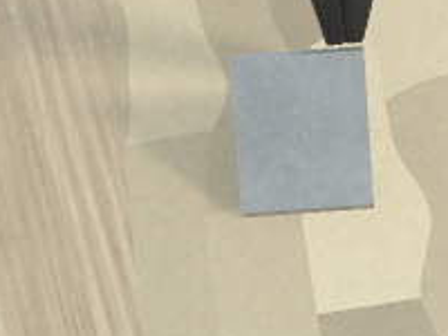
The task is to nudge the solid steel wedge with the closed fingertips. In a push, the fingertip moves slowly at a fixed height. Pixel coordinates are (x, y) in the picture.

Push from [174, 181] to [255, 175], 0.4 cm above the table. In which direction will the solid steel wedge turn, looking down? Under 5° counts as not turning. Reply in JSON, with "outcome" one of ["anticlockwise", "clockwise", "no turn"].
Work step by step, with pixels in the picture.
In the picture, it goes mostly right.
The center of mass is at [302, 129]. Projected to the push's height, it's at [303, 145].
The push's line passes below the center of mass.
Pushing right, below the center of mass, turns it counterclockwise.
Answer: {"outcome": "anticlockwise"}
